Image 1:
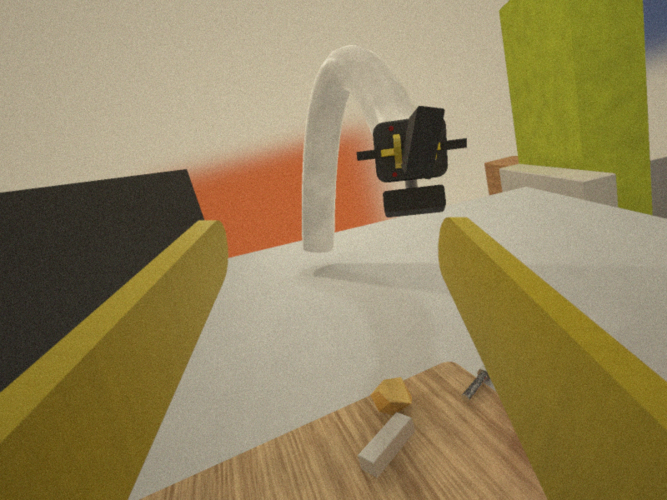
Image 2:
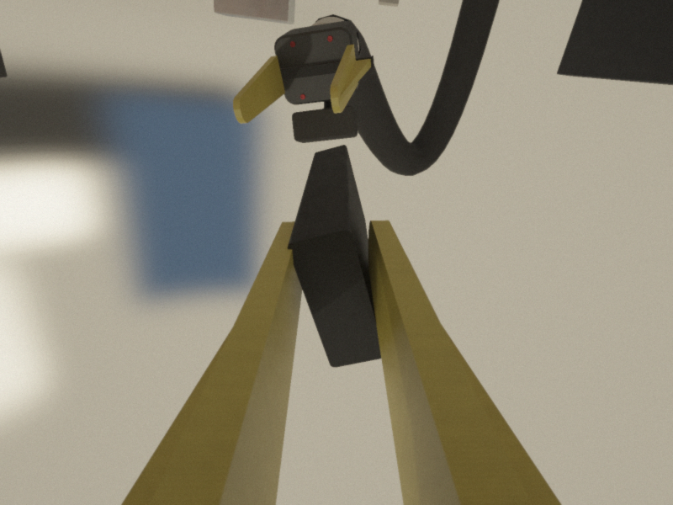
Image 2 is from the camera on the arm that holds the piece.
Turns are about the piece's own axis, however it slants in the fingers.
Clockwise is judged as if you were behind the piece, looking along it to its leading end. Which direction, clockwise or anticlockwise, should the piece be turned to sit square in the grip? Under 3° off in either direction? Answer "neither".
clockwise
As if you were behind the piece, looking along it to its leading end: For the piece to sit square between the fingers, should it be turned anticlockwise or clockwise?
clockwise
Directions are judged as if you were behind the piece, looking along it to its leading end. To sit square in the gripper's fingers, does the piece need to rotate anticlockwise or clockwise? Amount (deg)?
14° clockwise
